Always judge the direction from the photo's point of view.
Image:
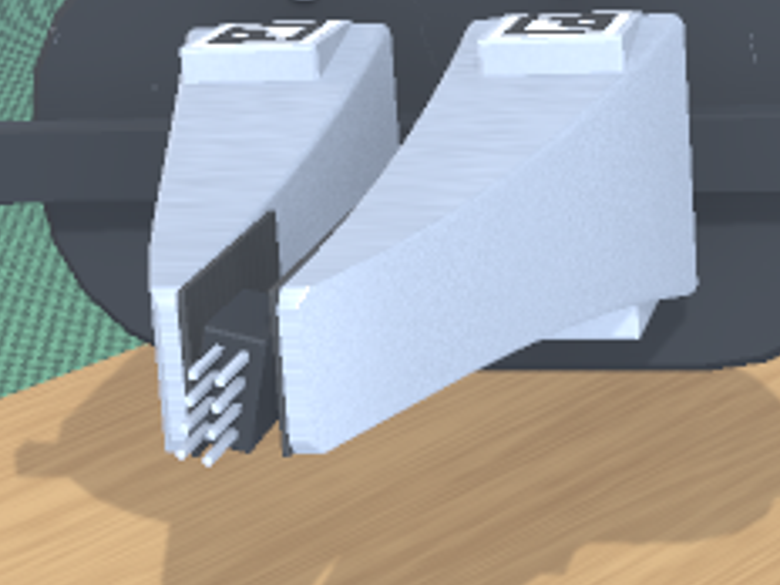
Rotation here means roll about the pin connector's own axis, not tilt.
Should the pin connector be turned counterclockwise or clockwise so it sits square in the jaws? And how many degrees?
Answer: 14 deg counterclockwise
